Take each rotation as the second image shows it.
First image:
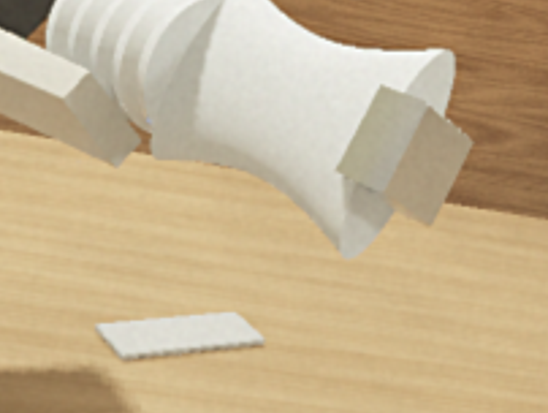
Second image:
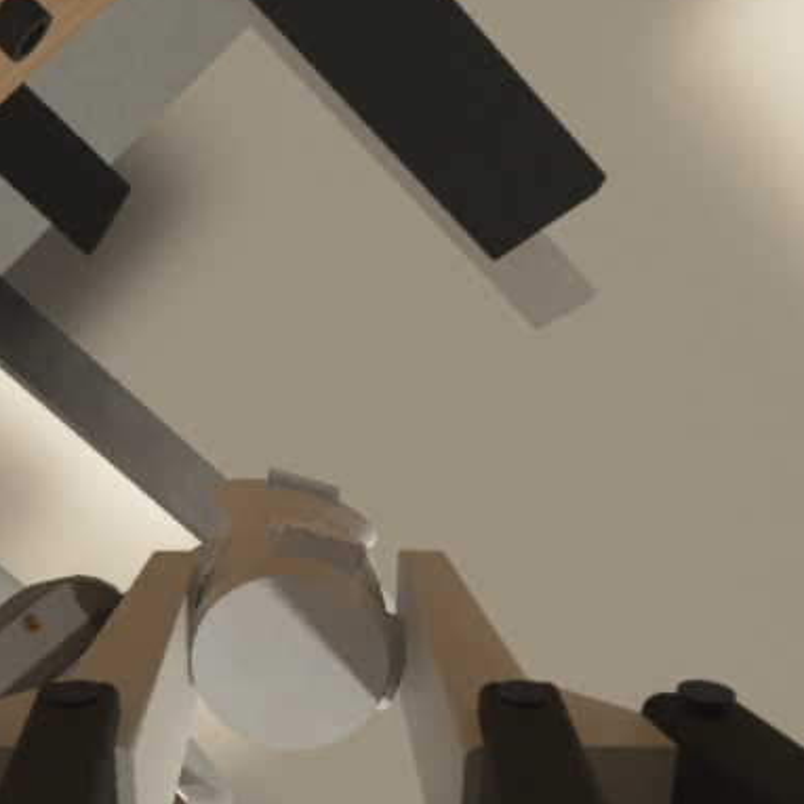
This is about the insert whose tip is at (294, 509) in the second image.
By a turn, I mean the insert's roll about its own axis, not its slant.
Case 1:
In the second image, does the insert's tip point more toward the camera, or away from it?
away

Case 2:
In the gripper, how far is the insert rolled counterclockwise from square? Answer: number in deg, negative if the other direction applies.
-17
